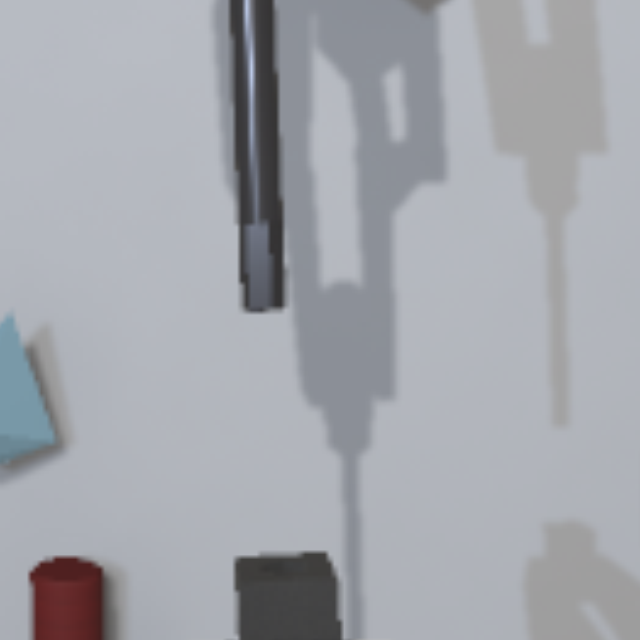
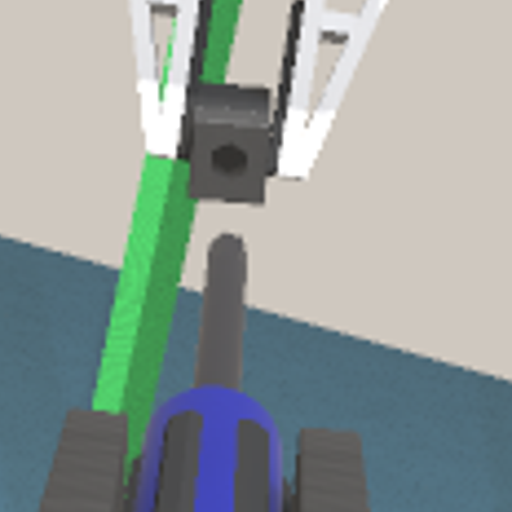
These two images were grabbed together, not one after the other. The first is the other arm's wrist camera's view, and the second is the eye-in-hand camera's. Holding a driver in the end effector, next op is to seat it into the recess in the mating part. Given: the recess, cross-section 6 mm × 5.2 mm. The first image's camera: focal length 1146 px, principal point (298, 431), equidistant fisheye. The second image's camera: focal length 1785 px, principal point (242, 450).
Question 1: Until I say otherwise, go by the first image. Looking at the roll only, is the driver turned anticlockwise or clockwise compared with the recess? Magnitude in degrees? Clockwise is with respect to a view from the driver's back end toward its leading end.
Can't tell exactly from this view: somewhere between 7 degrees clockwise and 23 degrees anticlockwise. I'd look again from closer, or from another side.
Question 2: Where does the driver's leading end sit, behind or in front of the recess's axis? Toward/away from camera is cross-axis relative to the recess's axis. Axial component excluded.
behind
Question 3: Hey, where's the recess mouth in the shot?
(284, 566)
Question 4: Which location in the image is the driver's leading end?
(263, 310)
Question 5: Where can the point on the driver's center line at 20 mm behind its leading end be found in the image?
(257, 137)
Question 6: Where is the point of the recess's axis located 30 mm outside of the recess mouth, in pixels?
(273, 307)
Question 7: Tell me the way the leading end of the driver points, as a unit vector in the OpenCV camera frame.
[0.04, 0.99, 0.15]
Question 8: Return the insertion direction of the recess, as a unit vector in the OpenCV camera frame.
[0.04, 0.99, 0.15]
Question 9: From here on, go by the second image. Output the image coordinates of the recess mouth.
(228, 162)
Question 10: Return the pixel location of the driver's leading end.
(228, 249)
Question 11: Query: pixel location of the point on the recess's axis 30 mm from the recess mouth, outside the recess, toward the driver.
(223, 223)
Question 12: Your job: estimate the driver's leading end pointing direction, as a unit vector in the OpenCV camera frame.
[0.02, -0.41, 0.91]
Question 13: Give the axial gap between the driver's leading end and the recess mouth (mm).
29.5
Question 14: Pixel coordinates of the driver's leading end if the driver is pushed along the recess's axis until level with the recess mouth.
(233, 187)
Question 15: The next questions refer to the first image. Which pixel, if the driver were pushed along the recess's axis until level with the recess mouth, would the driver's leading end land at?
(274, 559)
